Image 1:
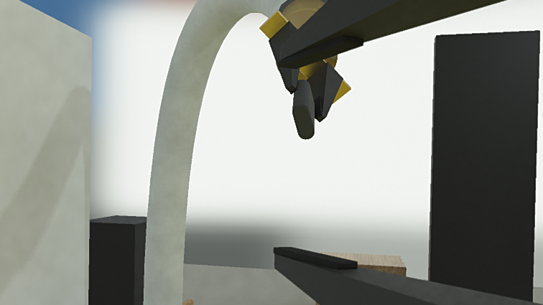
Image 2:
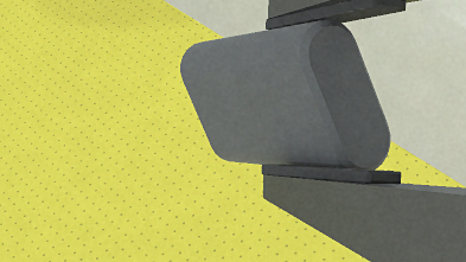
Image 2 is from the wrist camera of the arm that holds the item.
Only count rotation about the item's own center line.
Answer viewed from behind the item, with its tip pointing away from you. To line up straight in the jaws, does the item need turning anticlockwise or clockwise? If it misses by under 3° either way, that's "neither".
Clockwise
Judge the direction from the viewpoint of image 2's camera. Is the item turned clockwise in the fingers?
No
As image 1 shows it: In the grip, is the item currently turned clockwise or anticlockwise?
Clockwise
